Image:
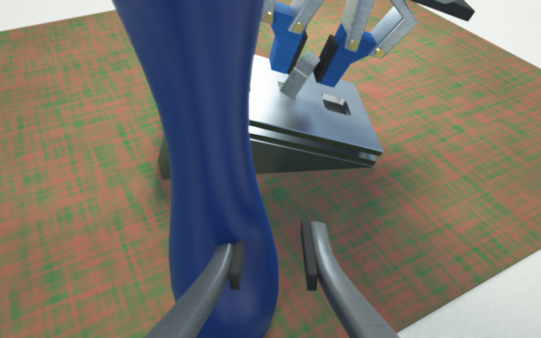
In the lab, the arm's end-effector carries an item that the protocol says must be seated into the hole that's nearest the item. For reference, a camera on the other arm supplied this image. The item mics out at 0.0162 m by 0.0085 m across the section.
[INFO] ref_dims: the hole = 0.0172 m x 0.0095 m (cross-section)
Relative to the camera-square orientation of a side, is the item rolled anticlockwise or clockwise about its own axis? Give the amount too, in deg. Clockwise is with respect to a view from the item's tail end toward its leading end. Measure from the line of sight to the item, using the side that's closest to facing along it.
Clockwise, 3°

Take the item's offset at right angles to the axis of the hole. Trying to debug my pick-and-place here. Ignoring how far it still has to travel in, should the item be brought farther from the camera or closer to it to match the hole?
Farther

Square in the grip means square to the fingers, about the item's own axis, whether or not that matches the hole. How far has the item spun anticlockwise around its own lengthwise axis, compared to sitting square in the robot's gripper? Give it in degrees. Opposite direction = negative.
-27

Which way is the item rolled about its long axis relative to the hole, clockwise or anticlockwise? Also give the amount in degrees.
Clockwise, 27°

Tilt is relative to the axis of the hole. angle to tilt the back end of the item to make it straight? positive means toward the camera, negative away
+5°

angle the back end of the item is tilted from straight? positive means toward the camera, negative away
-5°

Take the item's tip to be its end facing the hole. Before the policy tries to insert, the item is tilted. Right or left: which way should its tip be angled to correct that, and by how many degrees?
Right, 8 degrees

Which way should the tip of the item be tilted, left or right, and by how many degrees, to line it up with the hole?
Right, 8 degrees

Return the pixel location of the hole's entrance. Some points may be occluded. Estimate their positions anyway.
(286, 91)

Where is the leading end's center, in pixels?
(289, 90)

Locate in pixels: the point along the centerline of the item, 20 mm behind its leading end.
(309, 60)

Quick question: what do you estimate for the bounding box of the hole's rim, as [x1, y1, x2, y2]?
[277, 80, 296, 102]

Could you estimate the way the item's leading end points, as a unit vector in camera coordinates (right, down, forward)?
[-0.49, 0.68, 0.55]

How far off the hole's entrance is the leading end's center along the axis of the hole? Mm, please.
3.5 mm

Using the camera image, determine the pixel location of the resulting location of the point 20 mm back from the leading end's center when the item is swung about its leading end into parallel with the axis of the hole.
(304, 58)

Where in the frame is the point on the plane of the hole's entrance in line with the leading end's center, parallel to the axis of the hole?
(287, 95)
